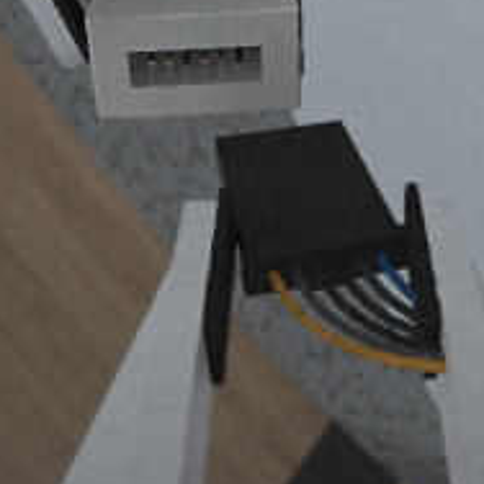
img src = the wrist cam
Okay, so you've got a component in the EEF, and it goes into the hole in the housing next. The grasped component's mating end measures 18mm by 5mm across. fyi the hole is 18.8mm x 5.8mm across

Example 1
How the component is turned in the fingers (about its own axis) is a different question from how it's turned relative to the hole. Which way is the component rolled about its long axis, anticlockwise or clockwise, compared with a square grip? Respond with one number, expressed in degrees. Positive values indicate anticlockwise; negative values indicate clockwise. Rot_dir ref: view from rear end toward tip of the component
0

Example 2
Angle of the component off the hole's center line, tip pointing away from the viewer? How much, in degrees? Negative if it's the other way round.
+2

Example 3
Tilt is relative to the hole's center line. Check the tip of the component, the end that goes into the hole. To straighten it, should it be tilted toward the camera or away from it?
Toward the camera

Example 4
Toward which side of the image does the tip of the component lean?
Left

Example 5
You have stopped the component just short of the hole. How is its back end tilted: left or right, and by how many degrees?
Right, 7°

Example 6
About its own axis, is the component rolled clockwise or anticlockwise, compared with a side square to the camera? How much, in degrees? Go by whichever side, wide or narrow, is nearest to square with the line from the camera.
clockwise, 15°

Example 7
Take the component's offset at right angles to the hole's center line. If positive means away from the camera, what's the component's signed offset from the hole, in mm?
+10.2 mm

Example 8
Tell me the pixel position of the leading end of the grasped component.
[278, 142]

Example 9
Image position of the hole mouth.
[195, 67]

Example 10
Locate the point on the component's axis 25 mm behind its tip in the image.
[321, 250]

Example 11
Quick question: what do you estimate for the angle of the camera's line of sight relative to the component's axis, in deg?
34°

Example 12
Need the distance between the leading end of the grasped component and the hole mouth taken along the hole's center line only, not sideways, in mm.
5.1 mm

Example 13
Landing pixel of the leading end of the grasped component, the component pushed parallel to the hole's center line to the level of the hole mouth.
[276, 123]

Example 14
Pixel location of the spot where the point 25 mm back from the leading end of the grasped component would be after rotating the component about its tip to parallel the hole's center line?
[295, 258]
